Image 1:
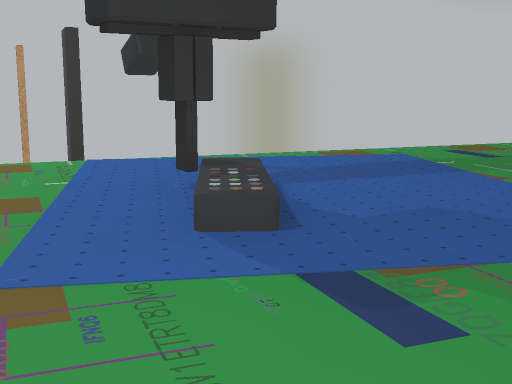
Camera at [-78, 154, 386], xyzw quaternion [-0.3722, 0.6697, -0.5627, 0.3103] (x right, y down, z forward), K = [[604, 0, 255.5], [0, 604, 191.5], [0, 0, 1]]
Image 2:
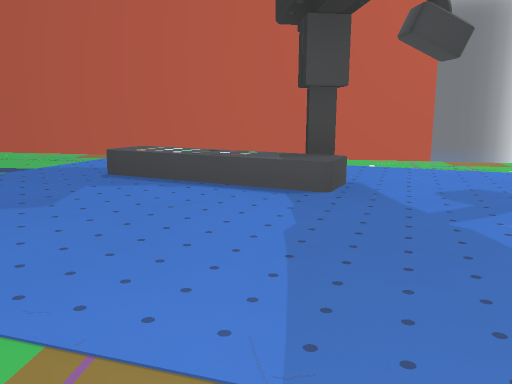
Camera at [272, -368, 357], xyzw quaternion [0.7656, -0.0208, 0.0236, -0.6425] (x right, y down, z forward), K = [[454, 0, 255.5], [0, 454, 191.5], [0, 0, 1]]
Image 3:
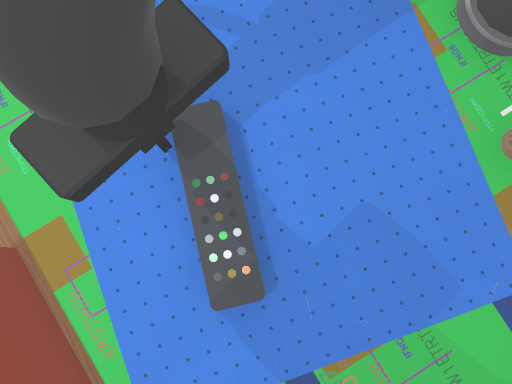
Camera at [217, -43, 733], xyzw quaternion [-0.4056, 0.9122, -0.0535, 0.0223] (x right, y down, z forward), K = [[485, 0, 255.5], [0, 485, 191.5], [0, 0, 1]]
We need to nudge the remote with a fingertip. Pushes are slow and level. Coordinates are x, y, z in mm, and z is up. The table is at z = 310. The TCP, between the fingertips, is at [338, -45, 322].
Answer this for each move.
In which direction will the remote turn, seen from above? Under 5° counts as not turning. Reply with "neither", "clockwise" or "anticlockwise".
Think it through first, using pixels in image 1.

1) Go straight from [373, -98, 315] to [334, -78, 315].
Center of mass: [233, 187]
Path: [225, 168] to [228, 176]
The line of the push goes through the center of mass.
That leaves almost no lever to turn it.
Answer: neither
